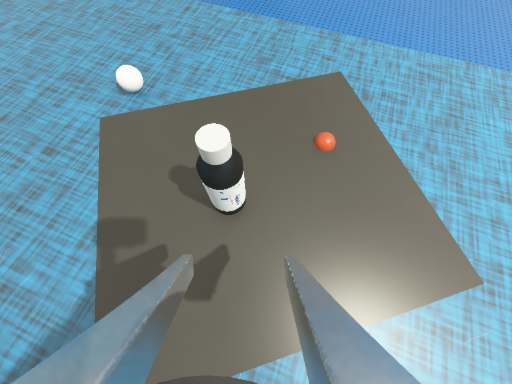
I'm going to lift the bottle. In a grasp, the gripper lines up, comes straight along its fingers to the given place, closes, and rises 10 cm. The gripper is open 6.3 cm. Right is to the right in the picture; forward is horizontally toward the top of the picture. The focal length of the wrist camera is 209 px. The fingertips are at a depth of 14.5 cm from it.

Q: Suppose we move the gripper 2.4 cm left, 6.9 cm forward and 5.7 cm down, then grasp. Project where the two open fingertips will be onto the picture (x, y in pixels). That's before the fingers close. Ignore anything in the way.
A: (192, 202) and (251, 202)

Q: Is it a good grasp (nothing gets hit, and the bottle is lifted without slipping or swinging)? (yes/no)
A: no
